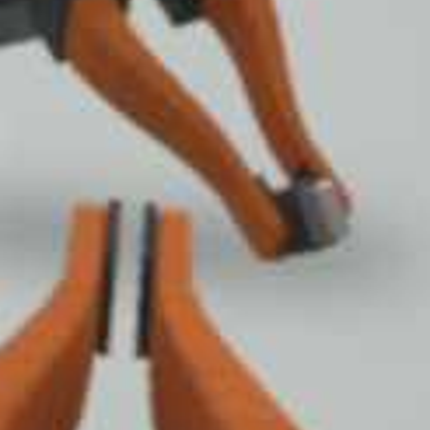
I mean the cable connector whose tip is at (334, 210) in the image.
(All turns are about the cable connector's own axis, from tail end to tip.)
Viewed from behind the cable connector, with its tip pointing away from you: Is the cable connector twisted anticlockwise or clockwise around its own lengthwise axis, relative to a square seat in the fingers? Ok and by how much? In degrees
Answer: 0 degrees
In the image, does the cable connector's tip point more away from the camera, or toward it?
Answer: toward
